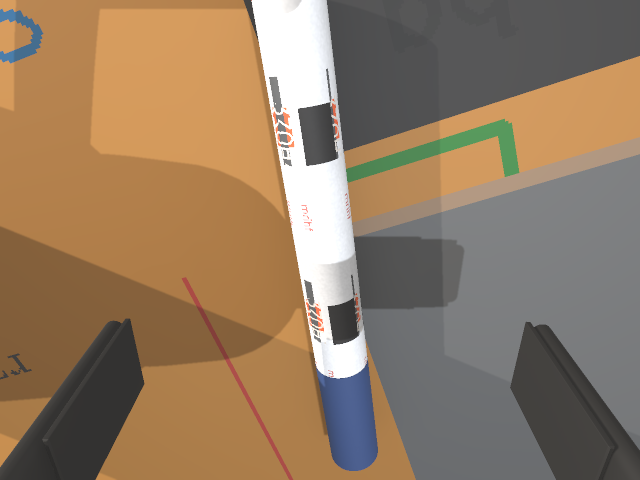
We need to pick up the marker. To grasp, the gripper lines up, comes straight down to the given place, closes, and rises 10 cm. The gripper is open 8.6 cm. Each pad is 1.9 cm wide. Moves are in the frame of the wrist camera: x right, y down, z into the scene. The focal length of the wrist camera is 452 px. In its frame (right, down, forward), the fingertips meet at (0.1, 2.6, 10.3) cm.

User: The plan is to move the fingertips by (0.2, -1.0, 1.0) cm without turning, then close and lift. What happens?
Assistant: The fingers miss it, and close on air.
